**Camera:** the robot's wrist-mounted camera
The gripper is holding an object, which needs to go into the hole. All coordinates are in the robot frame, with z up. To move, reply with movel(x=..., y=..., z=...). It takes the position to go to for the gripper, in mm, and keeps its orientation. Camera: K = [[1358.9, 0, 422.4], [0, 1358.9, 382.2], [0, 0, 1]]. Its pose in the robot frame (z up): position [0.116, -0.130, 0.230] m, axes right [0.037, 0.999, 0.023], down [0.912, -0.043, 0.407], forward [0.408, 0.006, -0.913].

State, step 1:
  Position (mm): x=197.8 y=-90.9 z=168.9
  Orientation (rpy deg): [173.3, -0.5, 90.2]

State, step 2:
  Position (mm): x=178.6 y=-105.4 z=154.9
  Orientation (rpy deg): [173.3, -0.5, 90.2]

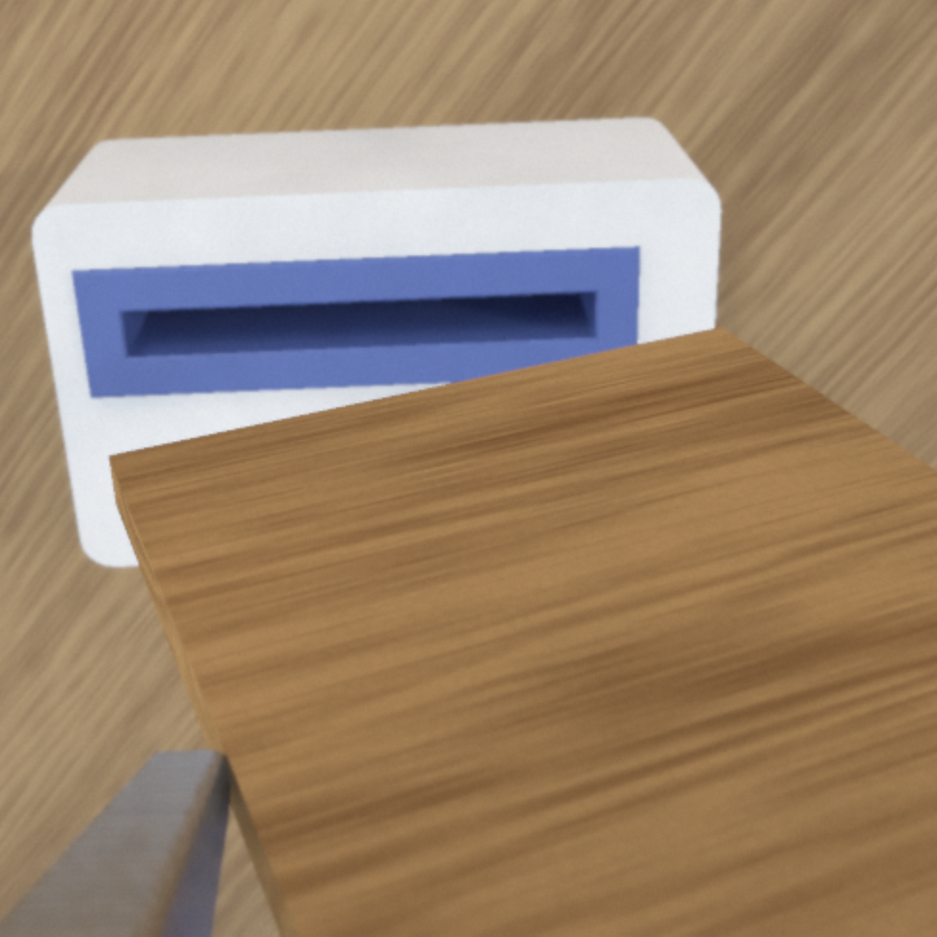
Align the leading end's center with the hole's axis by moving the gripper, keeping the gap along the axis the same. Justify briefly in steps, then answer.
Now at x=178.6 y=-105.4 z=154.9
Move by x=13.9 y=-10.3 z=0.0
x: 178.6 + 13.9 = 192.5
y: -105.4 - 10.3 = -115.7
z: 154.9 + 0.0 = 154.9
Answer: movel(x=192.5, y=-115.7, z=154.9)

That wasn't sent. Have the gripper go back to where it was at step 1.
movel(x=197.8, y=-90.9, z=168.9)

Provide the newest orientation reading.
[173.3, -0.5, 90.2]

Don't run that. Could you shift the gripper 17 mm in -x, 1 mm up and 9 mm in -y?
movel(x=161.6, y=-114.4, z=155.9)
